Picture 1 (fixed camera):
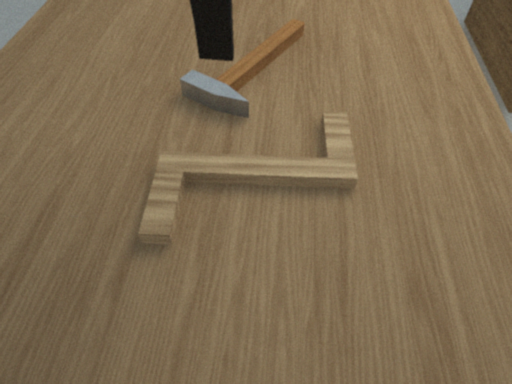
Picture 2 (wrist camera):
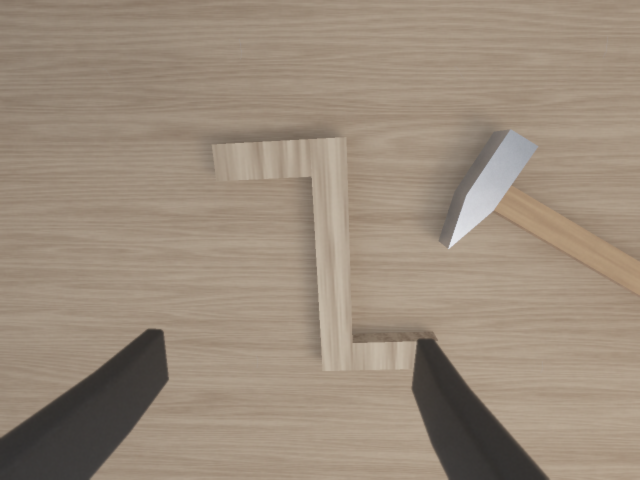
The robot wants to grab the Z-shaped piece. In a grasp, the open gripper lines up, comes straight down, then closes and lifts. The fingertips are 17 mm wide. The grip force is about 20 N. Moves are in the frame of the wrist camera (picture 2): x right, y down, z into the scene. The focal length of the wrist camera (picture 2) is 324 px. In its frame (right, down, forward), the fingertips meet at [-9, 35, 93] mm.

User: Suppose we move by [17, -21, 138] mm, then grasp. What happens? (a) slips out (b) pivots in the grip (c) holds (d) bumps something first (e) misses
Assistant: c

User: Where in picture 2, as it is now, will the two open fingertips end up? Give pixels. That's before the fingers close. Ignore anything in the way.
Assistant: [281, 256] and [381, 259]
